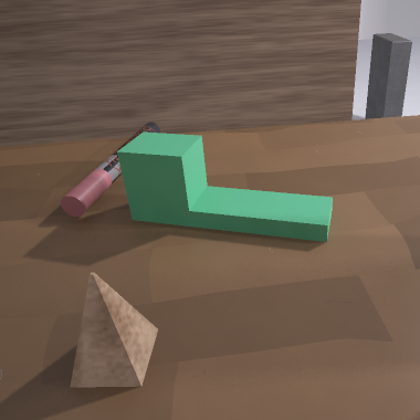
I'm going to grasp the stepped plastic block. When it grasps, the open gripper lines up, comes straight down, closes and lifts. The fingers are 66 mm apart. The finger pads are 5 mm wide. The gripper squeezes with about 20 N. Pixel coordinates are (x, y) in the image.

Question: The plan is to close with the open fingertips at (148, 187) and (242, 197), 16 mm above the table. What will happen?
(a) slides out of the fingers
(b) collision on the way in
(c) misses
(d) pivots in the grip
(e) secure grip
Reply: b
